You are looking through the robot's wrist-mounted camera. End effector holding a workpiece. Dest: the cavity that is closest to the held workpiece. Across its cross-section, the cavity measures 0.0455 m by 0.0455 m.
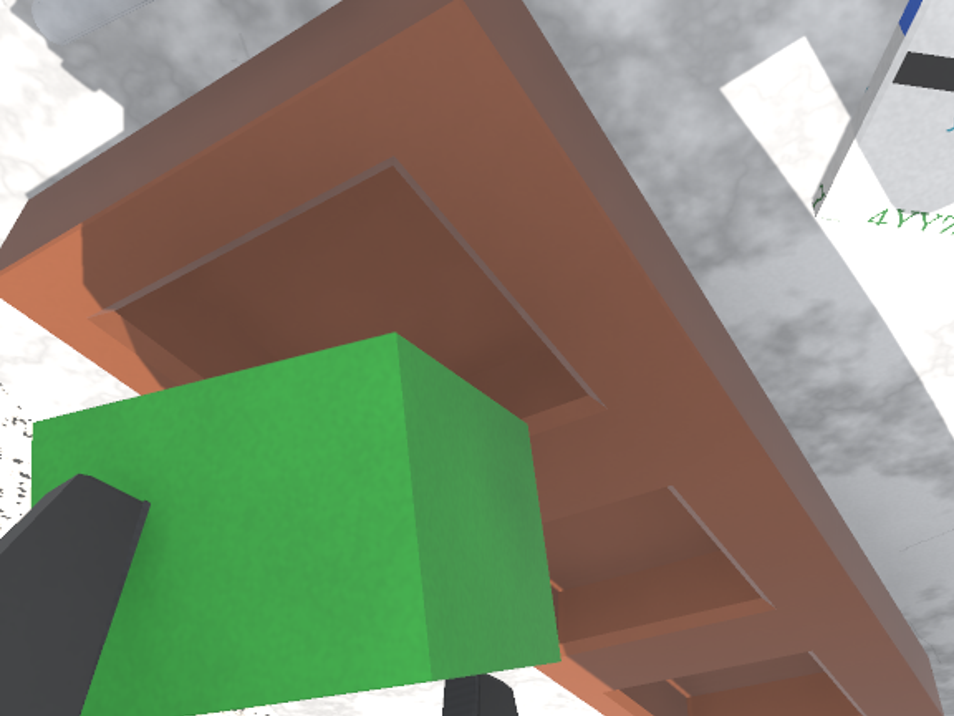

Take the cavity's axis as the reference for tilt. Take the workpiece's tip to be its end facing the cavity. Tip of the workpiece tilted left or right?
Left
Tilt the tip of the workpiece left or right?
Right
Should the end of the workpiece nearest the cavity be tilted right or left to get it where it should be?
right
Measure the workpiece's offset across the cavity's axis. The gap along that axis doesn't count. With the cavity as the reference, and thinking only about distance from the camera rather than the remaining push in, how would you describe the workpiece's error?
Closer to the camera than the target
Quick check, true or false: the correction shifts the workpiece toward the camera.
False
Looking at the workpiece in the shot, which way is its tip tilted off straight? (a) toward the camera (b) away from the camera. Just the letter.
a
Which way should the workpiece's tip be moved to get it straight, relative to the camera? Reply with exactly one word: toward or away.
away
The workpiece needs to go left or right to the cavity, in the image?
Right
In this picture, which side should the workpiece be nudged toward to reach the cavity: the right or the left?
It should be nudged toward the right.
